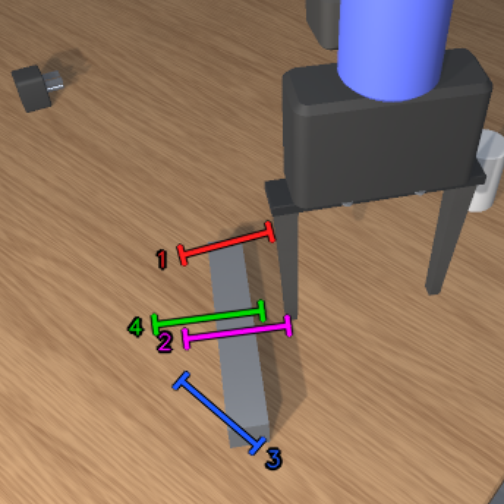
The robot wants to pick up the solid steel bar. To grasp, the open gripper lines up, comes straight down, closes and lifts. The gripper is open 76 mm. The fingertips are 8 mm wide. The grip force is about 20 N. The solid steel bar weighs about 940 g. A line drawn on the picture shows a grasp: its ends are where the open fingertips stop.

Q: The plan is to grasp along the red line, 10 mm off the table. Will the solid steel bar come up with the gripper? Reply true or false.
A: false
